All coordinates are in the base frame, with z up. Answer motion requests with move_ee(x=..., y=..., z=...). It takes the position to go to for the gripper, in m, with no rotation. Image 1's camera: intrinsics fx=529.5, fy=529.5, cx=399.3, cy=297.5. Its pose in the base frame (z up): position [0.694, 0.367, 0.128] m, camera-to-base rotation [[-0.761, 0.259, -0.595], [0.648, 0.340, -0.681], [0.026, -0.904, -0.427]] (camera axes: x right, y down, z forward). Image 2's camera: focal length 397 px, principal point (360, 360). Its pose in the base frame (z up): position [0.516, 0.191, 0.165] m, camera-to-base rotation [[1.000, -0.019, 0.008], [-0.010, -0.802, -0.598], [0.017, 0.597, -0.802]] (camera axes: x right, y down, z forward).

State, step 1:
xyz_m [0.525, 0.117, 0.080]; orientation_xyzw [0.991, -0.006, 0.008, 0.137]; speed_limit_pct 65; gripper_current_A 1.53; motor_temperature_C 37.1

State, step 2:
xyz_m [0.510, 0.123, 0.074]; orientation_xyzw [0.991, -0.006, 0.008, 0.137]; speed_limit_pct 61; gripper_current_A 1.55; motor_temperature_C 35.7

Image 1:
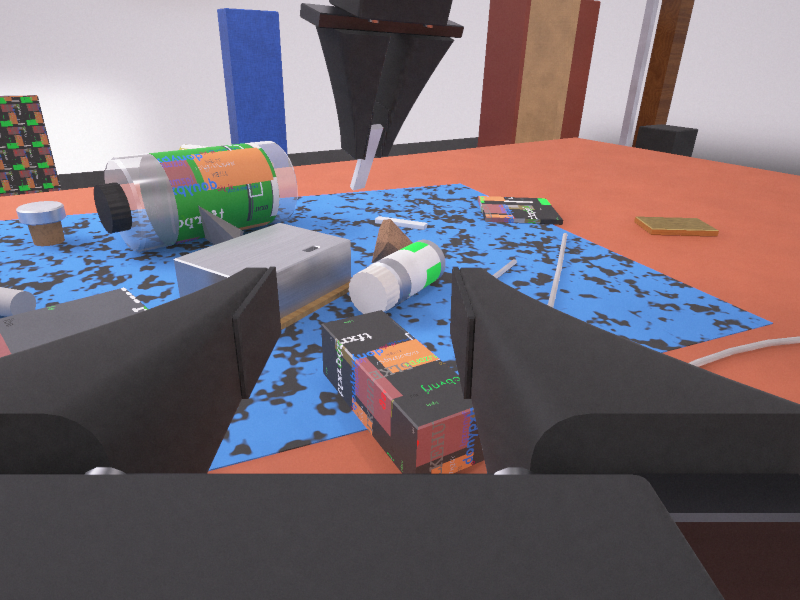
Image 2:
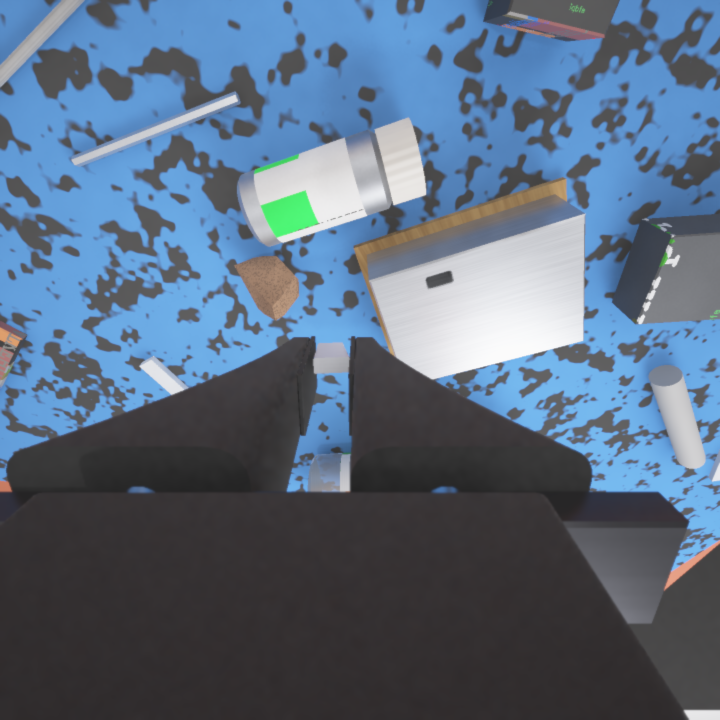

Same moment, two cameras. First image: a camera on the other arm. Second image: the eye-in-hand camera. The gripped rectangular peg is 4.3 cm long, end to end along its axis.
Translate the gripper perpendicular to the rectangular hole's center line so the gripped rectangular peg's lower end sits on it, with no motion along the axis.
move_ee(x=0.551, y=0.135, z=0.074)
